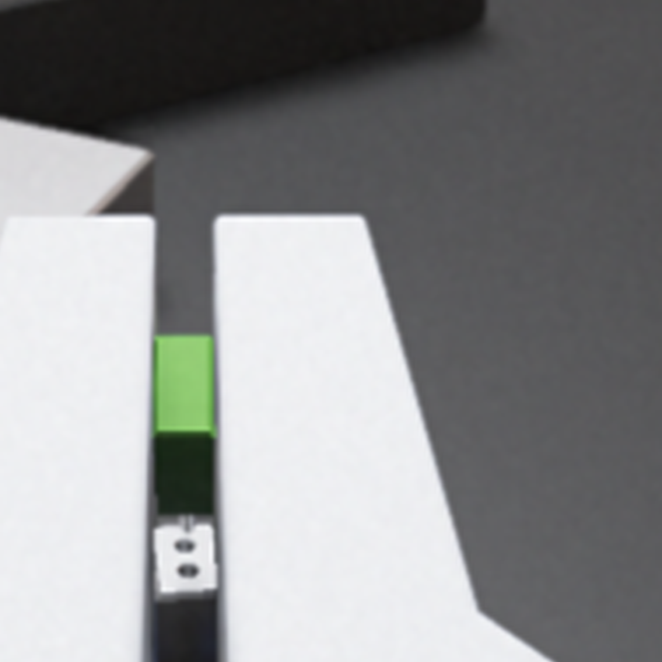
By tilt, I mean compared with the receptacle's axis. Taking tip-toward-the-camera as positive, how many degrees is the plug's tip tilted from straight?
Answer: -34 degrees

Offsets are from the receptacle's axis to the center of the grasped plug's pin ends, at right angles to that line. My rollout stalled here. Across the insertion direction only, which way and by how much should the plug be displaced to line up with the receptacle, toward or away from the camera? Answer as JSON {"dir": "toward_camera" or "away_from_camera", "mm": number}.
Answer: {"dir": "away_from_camera", "mm": 1}

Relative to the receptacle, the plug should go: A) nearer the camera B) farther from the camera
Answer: B
